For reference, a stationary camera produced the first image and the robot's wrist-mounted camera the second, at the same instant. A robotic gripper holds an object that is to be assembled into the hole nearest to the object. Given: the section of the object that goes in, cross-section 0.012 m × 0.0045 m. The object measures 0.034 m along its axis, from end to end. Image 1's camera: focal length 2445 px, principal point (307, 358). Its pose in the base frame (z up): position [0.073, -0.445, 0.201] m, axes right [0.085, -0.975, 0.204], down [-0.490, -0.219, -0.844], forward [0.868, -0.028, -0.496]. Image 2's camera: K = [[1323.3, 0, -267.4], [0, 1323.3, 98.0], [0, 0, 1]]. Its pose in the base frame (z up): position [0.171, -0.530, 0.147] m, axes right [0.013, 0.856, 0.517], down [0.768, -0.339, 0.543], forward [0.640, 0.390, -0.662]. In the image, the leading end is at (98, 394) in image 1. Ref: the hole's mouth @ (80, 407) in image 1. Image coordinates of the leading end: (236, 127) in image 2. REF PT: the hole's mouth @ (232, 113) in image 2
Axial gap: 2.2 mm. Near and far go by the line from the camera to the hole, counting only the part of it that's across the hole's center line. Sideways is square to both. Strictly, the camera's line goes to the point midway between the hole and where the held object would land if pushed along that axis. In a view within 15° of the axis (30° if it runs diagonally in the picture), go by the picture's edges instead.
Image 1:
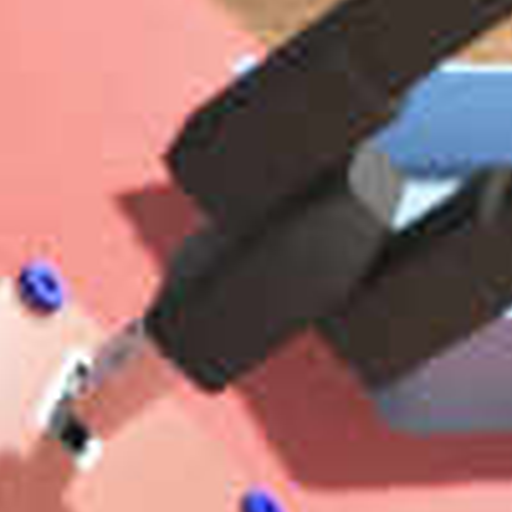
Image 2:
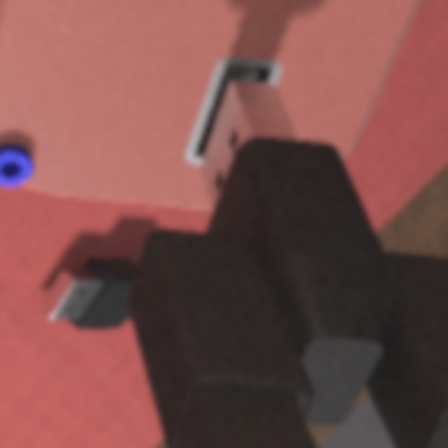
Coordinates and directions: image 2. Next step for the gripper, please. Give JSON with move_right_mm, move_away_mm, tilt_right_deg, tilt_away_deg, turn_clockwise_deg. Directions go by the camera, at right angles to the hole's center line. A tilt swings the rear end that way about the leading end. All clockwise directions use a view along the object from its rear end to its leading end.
{"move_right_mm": 0.1, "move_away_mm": 0.0, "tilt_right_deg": 0, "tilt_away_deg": 0, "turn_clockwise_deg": 0}

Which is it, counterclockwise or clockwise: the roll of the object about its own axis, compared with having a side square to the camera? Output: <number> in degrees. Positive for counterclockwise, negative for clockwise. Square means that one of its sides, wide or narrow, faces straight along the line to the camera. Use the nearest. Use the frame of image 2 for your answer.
-30.3

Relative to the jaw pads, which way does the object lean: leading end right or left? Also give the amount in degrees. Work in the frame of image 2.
Left, 0.8°

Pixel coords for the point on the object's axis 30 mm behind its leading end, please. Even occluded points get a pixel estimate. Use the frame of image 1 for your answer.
(343, 208)

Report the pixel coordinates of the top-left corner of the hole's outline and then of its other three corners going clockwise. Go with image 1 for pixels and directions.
(78, 356), (114, 393), (82, 460), (44, 422)

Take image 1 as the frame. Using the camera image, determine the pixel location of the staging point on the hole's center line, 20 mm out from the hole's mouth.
(239, 286)

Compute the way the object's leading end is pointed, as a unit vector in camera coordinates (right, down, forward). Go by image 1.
[-0.73, 0.53, 0.43]

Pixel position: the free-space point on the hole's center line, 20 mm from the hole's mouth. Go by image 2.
(280, 246)

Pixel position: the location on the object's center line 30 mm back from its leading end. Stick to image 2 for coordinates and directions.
(315, 346)

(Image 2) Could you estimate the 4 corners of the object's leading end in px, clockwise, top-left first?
(230, 78), (276, 82), (241, 173), (198, 169)

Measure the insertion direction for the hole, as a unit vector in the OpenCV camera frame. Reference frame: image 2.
[0.08, -0.60, 0.79]

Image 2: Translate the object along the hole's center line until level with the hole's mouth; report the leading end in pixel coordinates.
(231, 114)

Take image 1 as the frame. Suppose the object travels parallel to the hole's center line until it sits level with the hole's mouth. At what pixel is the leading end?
(81, 407)
